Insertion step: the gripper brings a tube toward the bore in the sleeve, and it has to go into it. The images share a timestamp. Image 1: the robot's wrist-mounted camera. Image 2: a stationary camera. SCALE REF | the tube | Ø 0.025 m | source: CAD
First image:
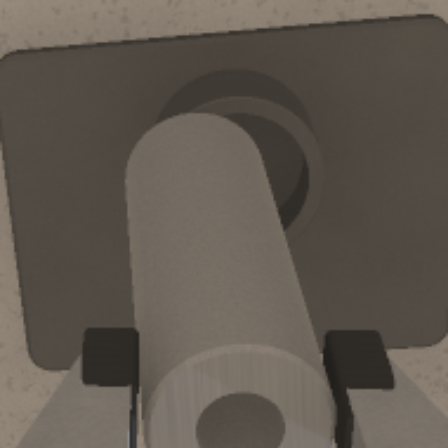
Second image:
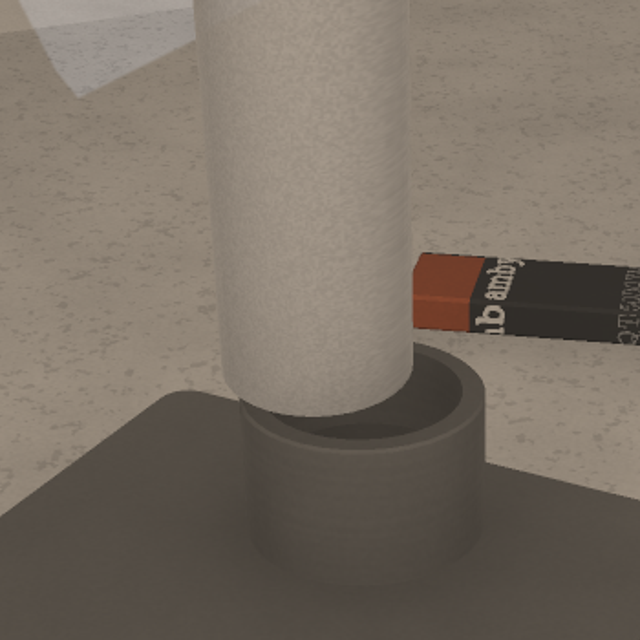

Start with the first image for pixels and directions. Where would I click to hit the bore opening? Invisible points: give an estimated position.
[237, 182]

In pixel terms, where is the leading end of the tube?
[194, 178]

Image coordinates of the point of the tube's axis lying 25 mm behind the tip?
[205, 238]

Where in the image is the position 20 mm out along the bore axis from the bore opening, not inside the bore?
[243, 221]

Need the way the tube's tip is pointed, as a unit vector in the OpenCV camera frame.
[0.01, -0.50, 0.87]

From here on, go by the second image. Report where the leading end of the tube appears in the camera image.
[317, 363]

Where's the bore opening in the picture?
[362, 390]

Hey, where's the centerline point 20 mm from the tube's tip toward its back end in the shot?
[311, 228]

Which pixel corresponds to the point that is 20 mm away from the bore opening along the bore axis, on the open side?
[359, 247]

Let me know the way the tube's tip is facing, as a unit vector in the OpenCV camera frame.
[-0.01, 0.82, 0.57]

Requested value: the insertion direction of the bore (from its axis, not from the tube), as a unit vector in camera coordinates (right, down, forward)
[-0.01, 0.87, 0.49]

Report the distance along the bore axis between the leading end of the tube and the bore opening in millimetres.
1.3 mm

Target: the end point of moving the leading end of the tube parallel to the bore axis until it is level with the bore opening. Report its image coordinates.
[318, 372]

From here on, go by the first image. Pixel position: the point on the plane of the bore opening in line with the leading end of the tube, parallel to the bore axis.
[194, 175]

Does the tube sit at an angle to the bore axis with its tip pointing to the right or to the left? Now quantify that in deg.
Left, 2 deg

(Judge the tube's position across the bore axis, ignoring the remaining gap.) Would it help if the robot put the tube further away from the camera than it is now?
Yes

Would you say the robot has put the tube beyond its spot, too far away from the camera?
No

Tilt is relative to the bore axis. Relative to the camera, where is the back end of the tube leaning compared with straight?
Away from the camera

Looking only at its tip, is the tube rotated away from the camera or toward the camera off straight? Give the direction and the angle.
Toward the camera, 5°
